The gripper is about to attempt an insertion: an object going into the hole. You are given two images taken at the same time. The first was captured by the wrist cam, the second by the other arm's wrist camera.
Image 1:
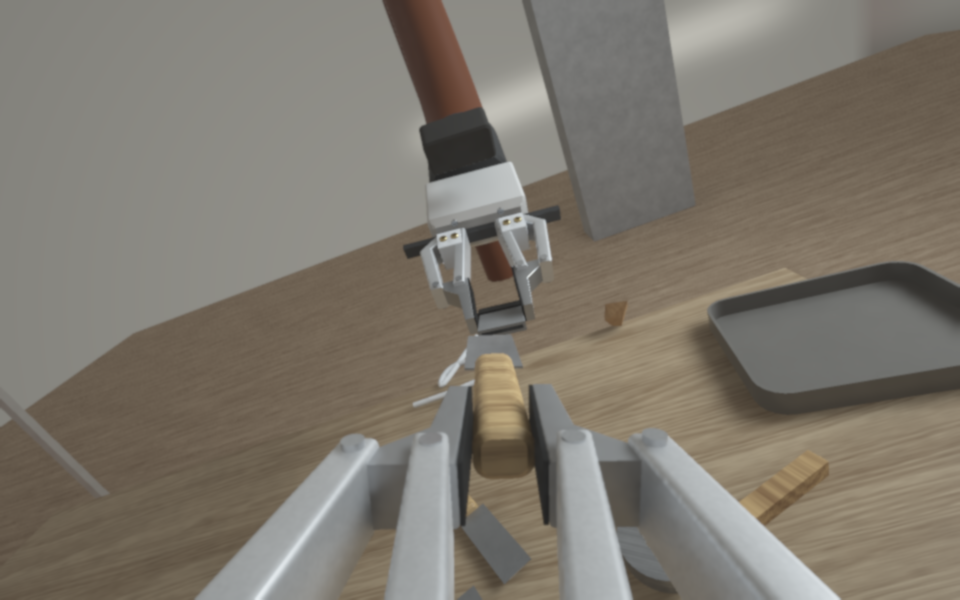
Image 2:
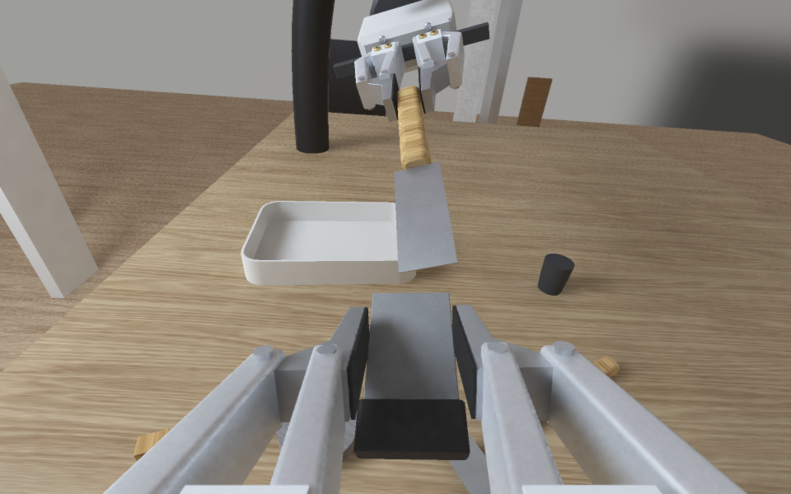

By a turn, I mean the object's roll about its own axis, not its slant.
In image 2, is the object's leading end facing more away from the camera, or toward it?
Toward

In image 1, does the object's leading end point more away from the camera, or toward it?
Away

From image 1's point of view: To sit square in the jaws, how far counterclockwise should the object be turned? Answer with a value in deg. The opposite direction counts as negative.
0
